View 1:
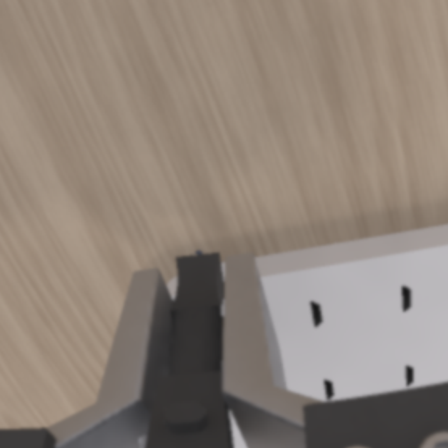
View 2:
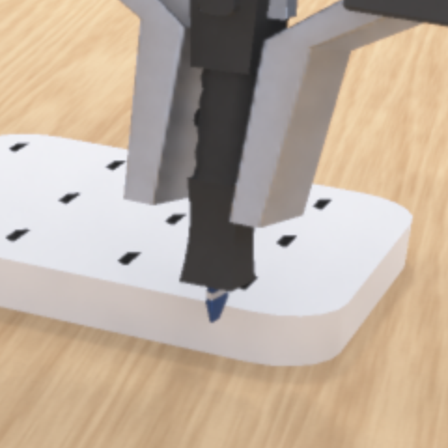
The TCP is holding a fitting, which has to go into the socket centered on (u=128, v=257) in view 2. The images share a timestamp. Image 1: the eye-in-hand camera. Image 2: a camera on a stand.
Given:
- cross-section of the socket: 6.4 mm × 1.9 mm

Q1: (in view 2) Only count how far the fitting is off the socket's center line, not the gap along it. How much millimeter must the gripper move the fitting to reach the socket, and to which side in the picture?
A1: 12.3 mm to the left
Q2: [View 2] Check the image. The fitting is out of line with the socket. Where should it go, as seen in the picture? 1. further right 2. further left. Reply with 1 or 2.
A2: 2
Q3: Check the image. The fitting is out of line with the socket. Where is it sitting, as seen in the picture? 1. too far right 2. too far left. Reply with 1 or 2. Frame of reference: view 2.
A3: 1
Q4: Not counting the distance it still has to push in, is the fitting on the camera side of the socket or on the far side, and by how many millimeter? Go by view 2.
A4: On the camera side, 21.2 mm.
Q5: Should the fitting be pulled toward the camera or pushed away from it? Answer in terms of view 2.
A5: pushed
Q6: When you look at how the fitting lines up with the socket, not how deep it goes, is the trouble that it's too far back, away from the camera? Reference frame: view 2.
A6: No
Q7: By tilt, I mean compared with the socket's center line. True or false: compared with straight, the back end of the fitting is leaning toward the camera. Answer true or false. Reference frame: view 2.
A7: false
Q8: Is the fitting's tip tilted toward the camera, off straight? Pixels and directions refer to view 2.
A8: Yes.
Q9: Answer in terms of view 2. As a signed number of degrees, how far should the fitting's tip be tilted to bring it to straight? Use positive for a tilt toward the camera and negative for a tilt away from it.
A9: -5°
